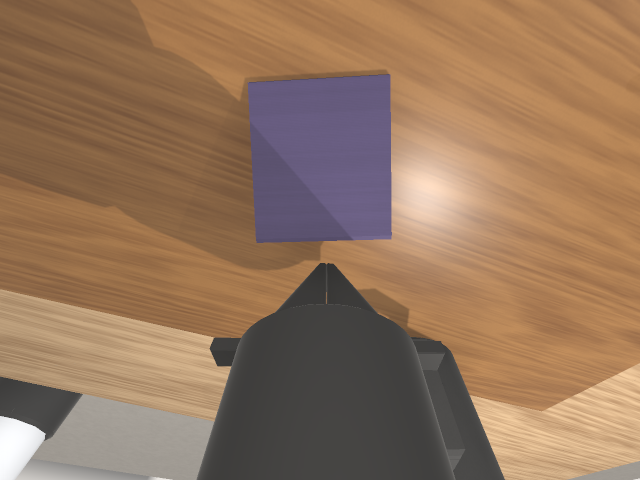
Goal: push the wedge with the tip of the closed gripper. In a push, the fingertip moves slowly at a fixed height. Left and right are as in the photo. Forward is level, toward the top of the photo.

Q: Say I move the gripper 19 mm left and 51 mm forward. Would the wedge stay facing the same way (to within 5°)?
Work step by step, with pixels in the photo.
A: The push goes from [326, 273] to [287, 193].
In the photo, it goes mostly up.
The center of mass is at [321, 174].
The push's line passes left of the center of mass.
Pushing up, left of the center of mass, turns it clockwise.
Answer: No

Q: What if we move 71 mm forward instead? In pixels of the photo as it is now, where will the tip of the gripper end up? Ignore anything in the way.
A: [328, 151]

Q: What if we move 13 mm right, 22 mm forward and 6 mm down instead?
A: [351, 237]

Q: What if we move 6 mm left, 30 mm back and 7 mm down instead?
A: [316, 299]

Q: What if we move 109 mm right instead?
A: [515, 277]

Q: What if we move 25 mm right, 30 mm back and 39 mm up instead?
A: [373, 368]
